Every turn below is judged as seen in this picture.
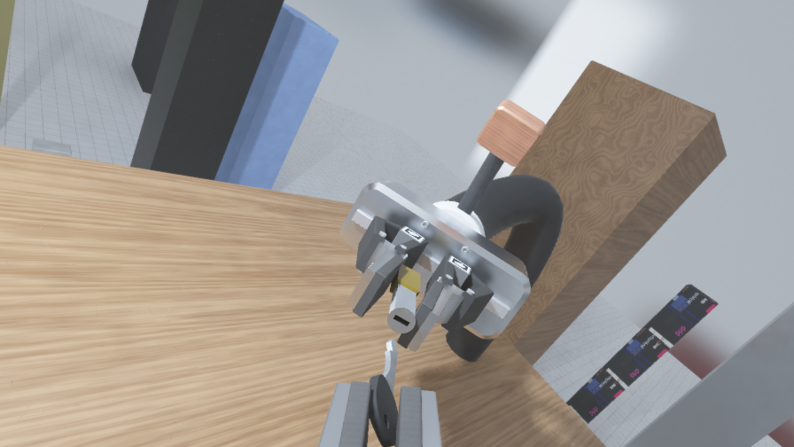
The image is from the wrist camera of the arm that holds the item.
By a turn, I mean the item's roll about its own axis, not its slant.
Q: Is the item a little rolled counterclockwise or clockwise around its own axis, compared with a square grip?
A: counterclockwise
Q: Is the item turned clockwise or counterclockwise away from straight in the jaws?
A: counterclockwise
